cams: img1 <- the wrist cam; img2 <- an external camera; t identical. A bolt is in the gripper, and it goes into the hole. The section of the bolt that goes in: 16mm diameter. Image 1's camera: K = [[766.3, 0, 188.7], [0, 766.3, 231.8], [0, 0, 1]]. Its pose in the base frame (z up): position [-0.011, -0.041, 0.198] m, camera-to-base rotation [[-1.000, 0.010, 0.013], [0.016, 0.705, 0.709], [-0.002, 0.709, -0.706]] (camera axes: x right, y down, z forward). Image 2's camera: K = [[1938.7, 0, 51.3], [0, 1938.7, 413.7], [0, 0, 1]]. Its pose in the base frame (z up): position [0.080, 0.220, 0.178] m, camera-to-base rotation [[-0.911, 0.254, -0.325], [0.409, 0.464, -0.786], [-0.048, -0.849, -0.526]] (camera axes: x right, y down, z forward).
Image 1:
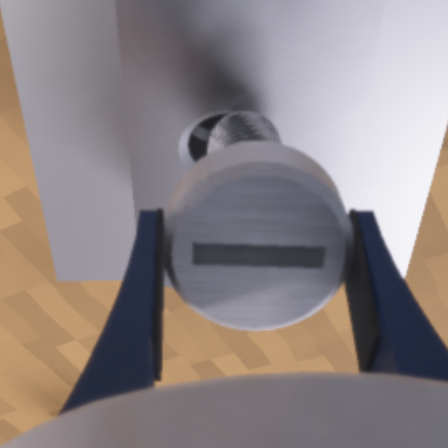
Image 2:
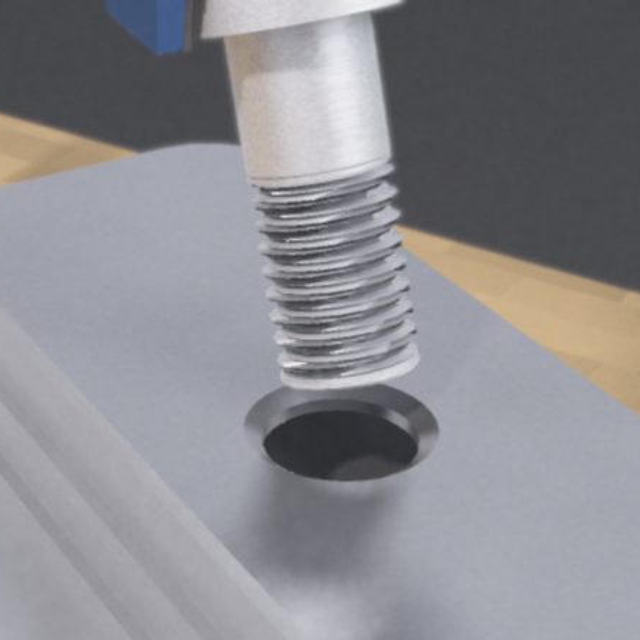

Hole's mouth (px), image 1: (225, 149)
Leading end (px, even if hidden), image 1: (244, 144)
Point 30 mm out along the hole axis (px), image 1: (230, 246)
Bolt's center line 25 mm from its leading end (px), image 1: (250, 191)
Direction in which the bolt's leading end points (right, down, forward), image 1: [0.02, -0.45, 0.89]
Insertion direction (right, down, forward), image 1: [0.00, -0.71, 0.71]
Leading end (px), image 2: (350, 371)
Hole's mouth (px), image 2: (340, 427)
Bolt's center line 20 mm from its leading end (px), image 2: (322, 194)
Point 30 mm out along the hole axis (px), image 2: (349, 176)
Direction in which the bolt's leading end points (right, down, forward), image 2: [0.19, 0.95, 0.25]
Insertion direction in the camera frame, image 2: [0.05, 0.85, 0.53]
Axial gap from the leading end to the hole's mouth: 3.9 mm
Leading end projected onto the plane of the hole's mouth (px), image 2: (349, 401)
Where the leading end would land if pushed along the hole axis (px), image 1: (243, 133)
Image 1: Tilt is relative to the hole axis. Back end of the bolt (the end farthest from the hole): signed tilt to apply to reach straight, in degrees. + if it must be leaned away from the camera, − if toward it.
19°
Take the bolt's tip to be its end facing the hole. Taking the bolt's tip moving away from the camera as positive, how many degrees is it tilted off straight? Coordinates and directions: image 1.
19°
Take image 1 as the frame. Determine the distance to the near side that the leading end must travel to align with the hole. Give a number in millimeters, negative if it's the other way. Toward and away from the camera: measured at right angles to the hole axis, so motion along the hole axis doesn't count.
-4.0
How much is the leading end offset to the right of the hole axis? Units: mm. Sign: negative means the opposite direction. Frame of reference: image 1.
4.0
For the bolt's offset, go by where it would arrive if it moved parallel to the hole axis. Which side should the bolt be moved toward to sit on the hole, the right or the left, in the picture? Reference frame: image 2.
left
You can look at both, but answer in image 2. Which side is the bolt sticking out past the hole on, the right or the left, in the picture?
right
